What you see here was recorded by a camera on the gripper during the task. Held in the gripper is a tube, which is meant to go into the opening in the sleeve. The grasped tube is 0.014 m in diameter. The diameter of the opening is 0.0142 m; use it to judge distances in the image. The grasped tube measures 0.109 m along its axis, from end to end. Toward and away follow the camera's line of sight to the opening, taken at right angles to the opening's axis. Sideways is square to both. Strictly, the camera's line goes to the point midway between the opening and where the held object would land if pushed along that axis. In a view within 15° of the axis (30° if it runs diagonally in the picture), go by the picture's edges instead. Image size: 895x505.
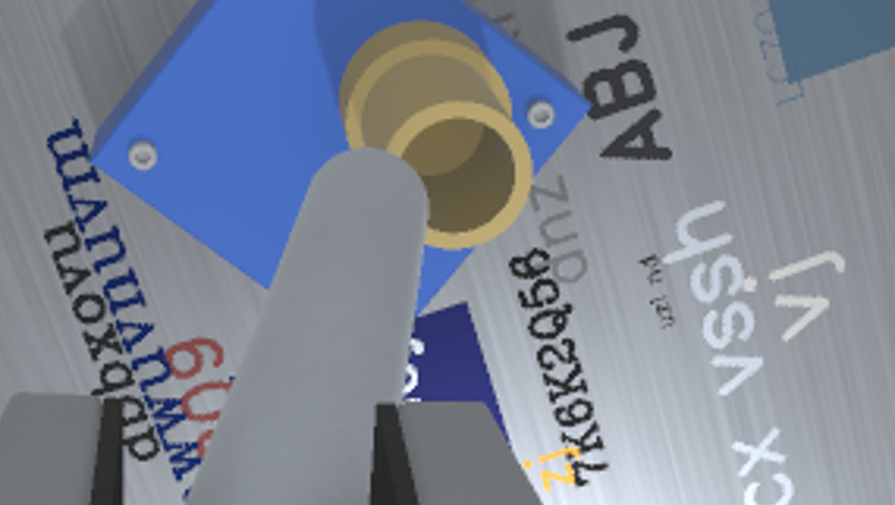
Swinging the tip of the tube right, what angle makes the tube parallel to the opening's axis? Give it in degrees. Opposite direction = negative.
-8
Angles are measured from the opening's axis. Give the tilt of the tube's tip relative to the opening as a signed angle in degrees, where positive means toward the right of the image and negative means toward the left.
+8°
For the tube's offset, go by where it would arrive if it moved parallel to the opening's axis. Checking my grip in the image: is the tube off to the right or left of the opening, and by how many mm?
Left, 11 mm
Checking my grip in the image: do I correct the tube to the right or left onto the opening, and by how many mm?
Right, 11 mm
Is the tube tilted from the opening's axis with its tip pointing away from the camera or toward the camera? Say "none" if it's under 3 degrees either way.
away
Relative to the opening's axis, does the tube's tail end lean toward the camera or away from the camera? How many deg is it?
toward, 4 degrees
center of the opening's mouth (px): [456, 176]
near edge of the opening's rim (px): [435, 122]
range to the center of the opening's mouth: 20.2 cm
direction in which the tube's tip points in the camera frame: [0.15, -0.20, 0.97]
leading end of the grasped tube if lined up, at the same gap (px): [466, 195]
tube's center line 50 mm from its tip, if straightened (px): [419, 382]
